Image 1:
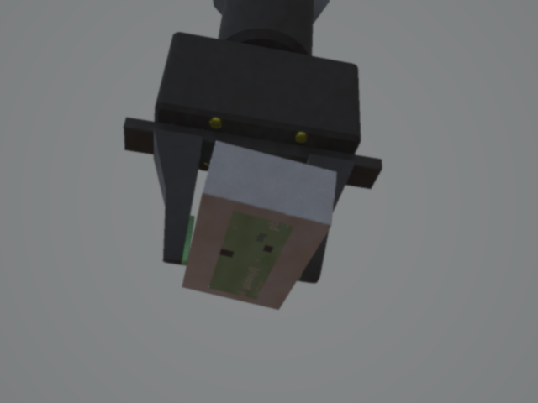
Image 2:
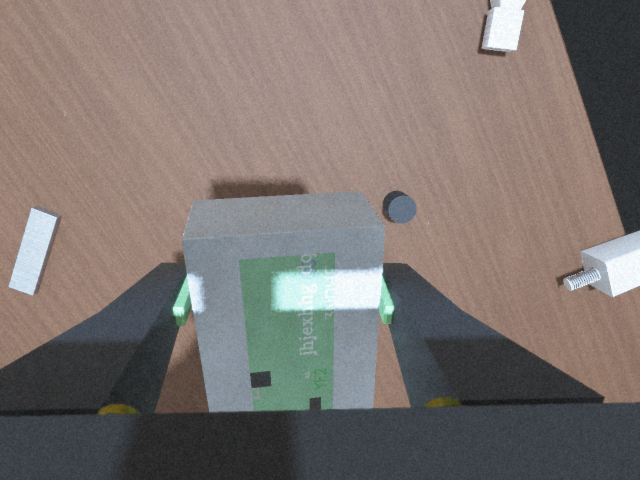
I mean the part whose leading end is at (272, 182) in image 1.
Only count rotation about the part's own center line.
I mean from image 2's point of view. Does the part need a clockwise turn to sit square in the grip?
yes
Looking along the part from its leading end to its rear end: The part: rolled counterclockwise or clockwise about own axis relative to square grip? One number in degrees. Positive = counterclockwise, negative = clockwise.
-5
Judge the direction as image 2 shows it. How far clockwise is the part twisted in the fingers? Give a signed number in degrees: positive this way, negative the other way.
-5
